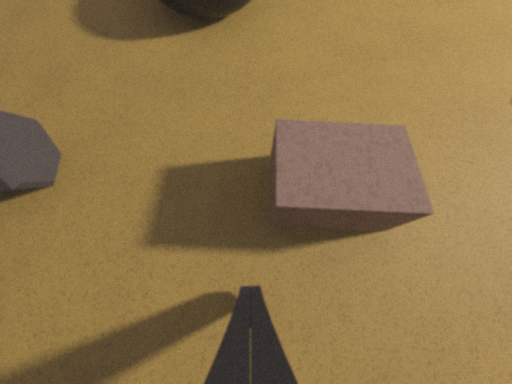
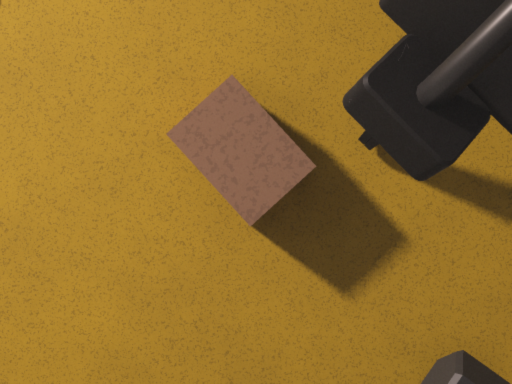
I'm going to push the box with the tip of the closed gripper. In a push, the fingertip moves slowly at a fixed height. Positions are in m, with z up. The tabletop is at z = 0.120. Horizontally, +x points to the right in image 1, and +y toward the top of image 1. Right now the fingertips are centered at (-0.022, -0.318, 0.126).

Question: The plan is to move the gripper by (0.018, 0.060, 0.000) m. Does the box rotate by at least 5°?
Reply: Yes

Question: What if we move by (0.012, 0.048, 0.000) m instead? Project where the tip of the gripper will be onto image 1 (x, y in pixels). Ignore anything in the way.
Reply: (270, 207)

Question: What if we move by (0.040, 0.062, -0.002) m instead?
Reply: (312, 188)

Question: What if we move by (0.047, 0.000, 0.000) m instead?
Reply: (339, 293)

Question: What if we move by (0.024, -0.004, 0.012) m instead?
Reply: (300, 305)
